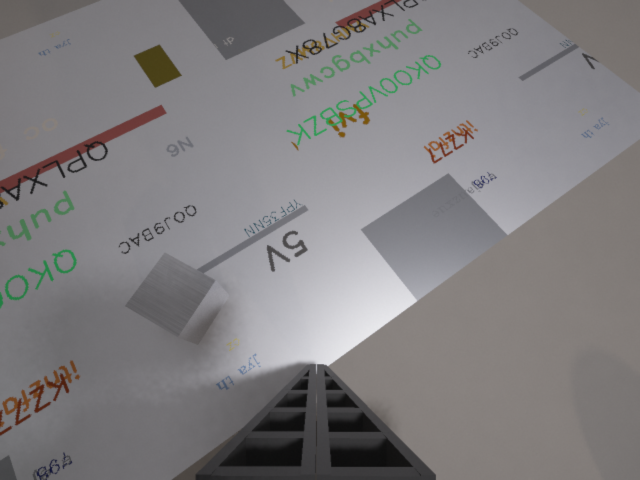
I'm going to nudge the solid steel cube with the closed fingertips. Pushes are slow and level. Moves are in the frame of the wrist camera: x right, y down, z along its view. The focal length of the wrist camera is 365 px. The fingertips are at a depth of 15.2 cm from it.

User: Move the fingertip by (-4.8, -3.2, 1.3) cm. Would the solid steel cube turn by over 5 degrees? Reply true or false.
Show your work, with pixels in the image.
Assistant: The push goes from (316, 376) to (211, 294).
In the image, it goes mostly left.
The center of mass is at (181, 300).
The push's line passes above the center of mass.
Pushing left, above the center of mass, turns it counterclockwise.
Answer: true

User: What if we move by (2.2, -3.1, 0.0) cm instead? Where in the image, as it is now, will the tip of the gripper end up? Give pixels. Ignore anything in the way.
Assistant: (369, 303)

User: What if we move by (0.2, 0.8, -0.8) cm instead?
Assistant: (321, 403)
